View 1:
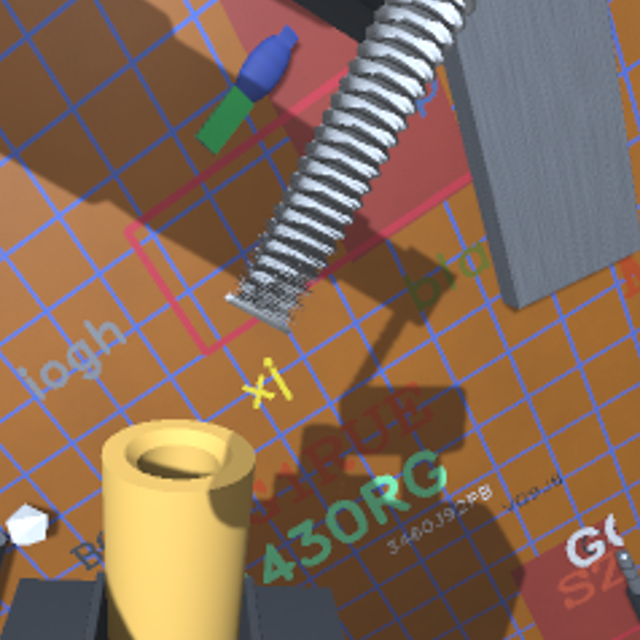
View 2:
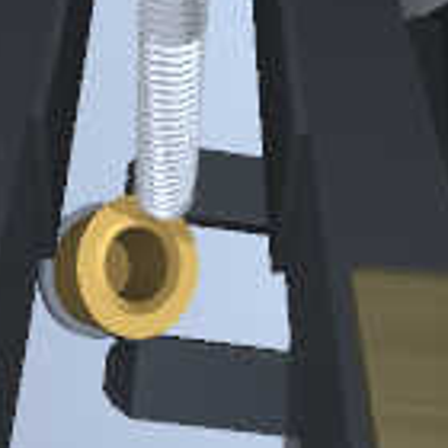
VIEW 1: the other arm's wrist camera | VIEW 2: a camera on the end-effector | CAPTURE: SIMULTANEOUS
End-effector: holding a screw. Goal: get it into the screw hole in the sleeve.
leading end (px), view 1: (256, 317)
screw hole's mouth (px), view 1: (178, 452)
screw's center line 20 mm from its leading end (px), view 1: (360, 128)
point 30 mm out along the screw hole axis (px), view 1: (186, 167)
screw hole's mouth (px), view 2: (138, 263)
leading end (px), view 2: (165, 192)
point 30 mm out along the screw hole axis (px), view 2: (188, 256)
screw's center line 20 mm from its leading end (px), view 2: (169, 91)
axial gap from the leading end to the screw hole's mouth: 15.8 mm
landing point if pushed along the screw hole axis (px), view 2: (142, 202)
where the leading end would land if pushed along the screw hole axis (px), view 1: (245, 452)
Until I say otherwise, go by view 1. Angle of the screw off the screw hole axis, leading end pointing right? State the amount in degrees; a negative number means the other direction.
-26
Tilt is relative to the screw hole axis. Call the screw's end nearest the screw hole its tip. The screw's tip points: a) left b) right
a
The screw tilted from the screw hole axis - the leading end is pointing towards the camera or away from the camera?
towards
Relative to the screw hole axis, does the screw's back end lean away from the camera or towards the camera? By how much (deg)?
15° away
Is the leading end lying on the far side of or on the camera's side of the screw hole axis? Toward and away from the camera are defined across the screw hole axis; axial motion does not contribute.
far side
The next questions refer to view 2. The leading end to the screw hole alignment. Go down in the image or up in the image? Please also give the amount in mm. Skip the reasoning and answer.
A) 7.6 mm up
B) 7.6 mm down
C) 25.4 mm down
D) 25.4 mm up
B
